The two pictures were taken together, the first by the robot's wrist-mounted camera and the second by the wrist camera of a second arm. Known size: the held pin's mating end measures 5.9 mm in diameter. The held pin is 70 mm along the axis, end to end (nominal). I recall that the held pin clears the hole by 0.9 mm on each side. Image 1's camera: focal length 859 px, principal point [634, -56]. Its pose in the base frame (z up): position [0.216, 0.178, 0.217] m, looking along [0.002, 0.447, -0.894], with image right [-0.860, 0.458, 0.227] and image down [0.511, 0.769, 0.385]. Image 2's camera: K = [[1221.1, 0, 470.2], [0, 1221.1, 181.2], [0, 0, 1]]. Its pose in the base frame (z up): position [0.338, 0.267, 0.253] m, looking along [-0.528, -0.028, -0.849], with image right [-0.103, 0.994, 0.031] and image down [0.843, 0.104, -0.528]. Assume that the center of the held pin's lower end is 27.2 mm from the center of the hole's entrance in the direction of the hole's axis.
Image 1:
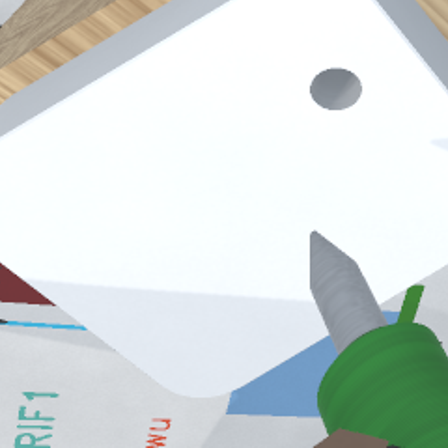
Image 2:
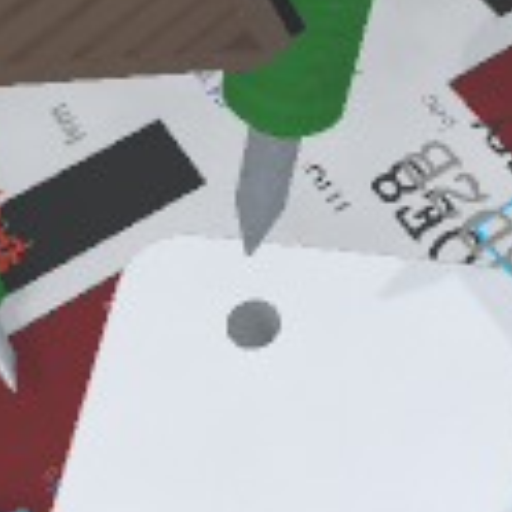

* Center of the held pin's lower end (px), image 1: [313, 233]
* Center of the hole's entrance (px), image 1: [336, 89]
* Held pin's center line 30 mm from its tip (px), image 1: [398, 413]
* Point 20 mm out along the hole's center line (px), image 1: [323, 169]
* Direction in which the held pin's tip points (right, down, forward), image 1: [-0.57, -0.36, 0.74]
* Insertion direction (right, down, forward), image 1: [-0.23, -0.39, 0.89]
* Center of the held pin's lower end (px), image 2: [248, 253]
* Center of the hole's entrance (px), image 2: [253, 324]
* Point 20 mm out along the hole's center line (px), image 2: [234, 256]
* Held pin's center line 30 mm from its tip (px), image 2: [292, 55]
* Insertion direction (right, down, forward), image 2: [-0.03, 0.53, 0.85]
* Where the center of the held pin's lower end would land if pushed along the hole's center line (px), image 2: [272, 346]
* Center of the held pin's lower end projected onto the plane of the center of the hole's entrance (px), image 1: [332, 114]
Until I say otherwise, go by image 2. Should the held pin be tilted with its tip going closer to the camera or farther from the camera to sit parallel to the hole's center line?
Farther
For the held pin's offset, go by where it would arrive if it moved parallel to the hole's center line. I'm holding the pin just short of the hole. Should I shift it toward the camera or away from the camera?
I should shift it away from the camera.
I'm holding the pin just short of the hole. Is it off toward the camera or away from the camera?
It's off toward the camera.
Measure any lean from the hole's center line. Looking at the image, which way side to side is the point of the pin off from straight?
Left
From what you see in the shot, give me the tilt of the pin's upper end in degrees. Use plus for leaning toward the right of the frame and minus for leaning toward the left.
18°
